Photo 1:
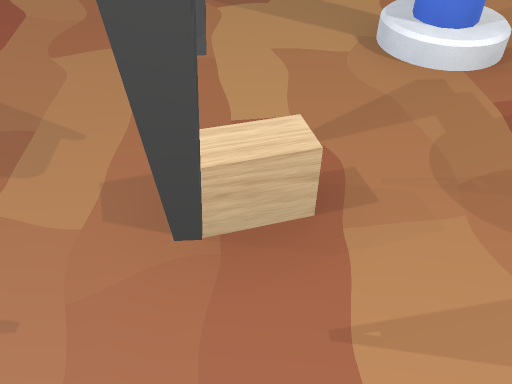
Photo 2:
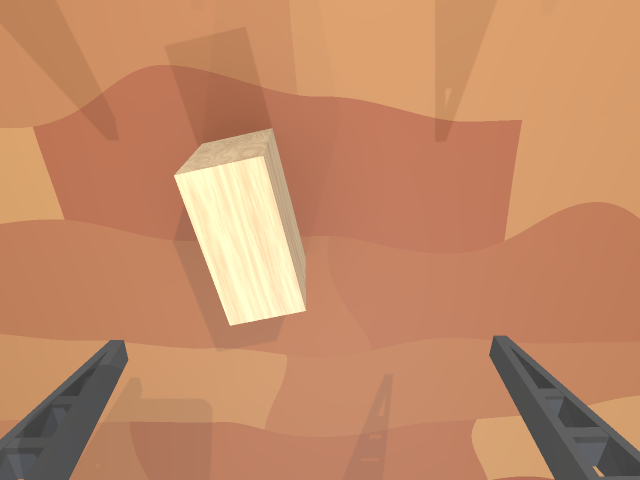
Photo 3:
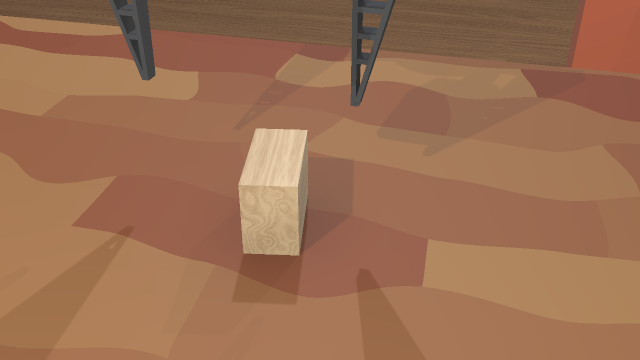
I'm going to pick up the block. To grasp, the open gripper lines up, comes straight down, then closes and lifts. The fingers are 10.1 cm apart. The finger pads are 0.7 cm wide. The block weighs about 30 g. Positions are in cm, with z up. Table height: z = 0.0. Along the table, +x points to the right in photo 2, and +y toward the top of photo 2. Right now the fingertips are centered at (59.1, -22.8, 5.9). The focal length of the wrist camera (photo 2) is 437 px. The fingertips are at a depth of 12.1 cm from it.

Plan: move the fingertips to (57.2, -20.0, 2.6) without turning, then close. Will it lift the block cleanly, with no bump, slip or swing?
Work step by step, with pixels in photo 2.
Open fingertips: (86, 210) and (408, 210)
Their height above the table: 2.6 cm
Way in: clear.
The fingers overlap it by 1.1 cm from their tips.
Width at the pads: 2.7 cm
Once gripped, the pads press on it about 10° from head-on.
Weight: about 30 g
Center of mass: (251, 223), 0.8 cm horizontally from the middle of where it's gripped
The pads can hold that.
Answer: Yes.

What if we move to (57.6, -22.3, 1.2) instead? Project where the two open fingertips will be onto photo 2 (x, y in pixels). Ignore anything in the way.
(129, 254) and (406, 253)

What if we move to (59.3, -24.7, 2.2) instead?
(178, 323) and (450, 320)

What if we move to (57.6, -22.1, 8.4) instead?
(6, 403) and (473, 396)

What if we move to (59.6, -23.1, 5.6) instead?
(150, 353) and (504, 349)
